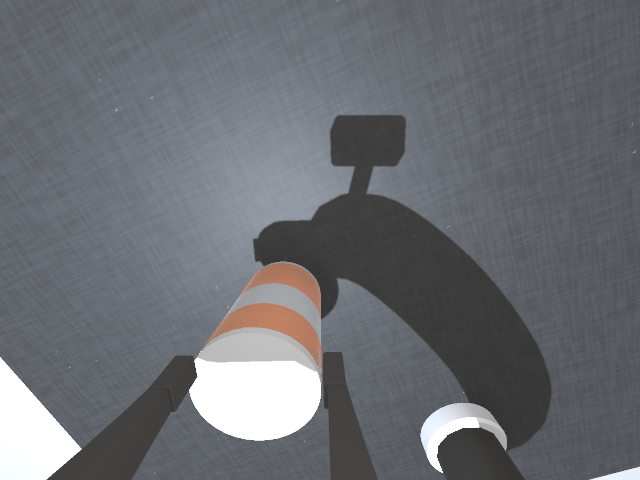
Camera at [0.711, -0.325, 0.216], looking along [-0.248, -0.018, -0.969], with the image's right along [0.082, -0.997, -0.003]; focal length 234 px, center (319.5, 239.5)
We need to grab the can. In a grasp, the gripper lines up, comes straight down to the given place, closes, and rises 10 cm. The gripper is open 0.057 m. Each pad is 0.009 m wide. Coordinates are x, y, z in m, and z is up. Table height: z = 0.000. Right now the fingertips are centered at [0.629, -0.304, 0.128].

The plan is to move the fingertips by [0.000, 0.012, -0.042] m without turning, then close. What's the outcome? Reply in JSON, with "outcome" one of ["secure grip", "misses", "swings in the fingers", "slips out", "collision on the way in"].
{"outcome": "slips out"}

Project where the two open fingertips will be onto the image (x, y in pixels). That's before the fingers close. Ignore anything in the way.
[212, 312] and [303, 310]

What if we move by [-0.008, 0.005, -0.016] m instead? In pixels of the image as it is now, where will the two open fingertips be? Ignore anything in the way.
[201, 355] and [311, 353]

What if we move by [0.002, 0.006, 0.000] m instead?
[181, 362] and [309, 359]

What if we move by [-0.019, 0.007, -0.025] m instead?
[207, 359] and [307, 356]

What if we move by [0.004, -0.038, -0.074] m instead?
[297, 289] and [373, 287]
